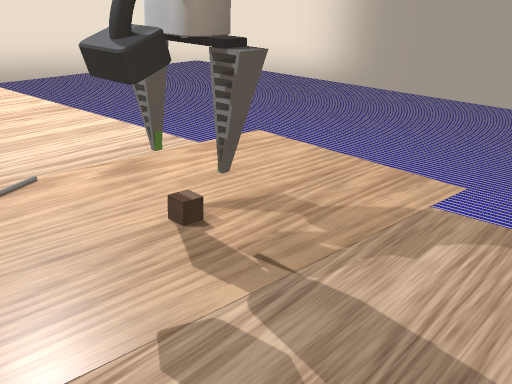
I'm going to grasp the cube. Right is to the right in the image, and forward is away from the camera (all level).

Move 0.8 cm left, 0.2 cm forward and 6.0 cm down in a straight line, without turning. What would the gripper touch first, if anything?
The table
